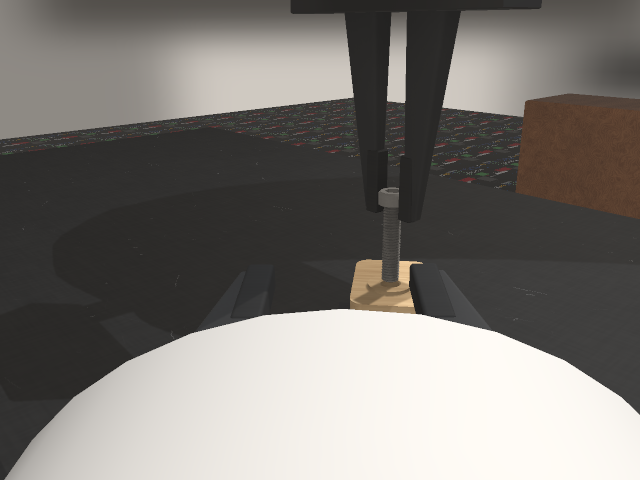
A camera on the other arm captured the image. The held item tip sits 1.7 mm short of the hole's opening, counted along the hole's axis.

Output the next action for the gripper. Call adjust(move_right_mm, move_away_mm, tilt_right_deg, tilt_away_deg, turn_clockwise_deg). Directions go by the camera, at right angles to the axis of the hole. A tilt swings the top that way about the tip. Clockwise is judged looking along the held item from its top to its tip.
adjust(-0.1, -0.3, 0, 0, 0)

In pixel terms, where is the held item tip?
[390, 279]

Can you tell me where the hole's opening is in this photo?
[389, 282]

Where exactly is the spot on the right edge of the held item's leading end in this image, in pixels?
[398, 279]

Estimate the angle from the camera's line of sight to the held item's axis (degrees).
67 degrees

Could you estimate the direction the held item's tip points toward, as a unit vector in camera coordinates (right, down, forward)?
[0.01, 0.94, 0.34]

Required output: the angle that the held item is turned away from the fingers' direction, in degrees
0 degrees

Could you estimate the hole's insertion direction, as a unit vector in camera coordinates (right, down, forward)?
[0.01, 0.94, 0.34]

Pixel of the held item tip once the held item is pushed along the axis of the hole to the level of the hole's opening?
[389, 282]

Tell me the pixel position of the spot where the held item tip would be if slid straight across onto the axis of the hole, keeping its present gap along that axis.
[389, 279]

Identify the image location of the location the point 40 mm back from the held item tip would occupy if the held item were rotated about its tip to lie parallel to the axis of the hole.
[393, 193]

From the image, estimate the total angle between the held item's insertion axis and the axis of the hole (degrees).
0 degrees
